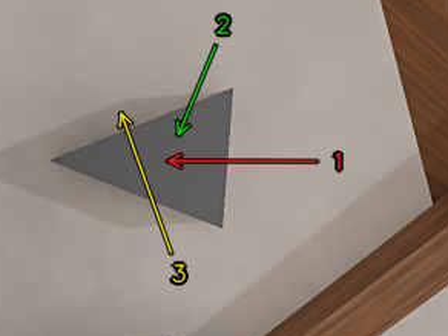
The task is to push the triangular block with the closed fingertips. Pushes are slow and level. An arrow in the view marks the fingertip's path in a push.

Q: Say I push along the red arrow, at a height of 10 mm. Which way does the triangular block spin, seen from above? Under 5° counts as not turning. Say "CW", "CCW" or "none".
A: none
